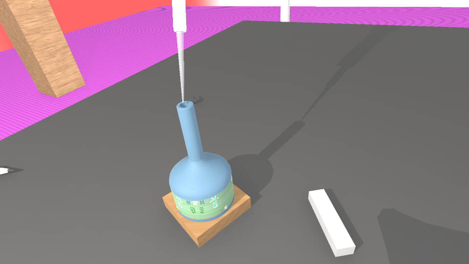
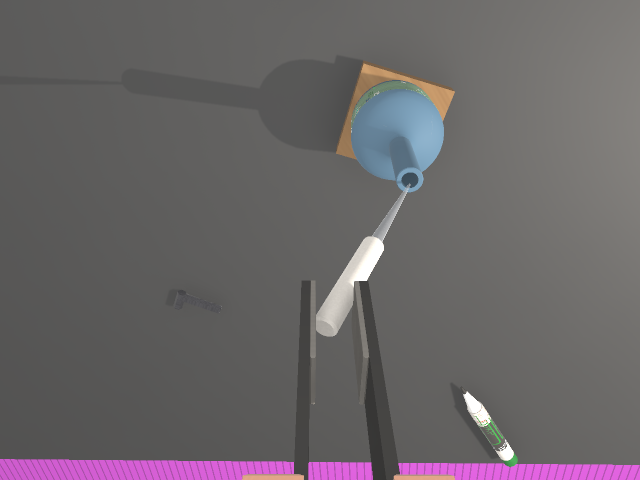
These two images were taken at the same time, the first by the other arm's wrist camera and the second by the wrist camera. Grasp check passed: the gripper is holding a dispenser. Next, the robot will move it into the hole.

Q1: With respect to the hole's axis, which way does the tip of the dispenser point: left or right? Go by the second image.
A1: Right
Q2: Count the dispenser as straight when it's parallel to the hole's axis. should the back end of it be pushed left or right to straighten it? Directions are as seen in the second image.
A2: right
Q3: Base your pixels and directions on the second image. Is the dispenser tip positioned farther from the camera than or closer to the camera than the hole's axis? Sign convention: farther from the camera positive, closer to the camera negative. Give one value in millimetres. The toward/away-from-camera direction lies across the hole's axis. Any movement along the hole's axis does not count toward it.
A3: 1.4
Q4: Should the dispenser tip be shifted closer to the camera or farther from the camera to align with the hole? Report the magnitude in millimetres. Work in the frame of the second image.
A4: Closer, 1.4 mm
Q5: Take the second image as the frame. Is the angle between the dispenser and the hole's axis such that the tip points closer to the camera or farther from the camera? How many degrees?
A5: Closer, 1 degree
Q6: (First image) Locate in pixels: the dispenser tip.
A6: (183, 102)
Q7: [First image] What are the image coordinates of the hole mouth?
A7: (184, 104)
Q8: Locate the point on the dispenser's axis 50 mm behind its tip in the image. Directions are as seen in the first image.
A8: (180, 36)
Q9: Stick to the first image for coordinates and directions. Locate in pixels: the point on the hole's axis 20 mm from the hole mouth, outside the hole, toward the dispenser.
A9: (179, 81)
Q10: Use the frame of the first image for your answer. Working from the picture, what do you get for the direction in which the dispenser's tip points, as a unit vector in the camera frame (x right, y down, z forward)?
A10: [0.01, 0.98, 0.19]
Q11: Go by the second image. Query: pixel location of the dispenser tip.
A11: (409, 184)
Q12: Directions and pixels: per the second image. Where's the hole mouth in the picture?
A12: (409, 180)
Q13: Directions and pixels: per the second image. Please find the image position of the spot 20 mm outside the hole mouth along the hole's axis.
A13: (414, 195)
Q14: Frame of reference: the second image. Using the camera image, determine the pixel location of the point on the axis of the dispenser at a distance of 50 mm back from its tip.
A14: (376, 239)
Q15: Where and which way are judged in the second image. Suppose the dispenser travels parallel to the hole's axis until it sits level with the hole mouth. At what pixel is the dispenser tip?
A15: (409, 183)
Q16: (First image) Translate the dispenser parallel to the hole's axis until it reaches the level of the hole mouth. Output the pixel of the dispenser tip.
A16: (183, 104)
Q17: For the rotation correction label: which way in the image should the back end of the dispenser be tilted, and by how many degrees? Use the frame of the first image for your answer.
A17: Left, 10°
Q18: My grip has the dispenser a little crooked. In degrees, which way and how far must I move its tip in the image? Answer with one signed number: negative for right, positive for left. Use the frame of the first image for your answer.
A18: -10°
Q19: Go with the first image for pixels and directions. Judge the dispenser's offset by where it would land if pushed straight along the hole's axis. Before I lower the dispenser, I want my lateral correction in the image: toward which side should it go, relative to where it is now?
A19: The right.
